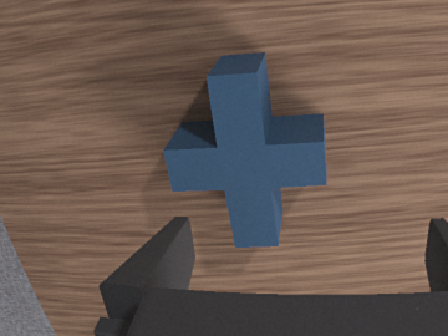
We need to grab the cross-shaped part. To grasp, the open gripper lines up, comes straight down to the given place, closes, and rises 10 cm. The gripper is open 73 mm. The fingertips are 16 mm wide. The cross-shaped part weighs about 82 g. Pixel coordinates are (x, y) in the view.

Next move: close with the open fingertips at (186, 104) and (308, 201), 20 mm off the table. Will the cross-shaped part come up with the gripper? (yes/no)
yes
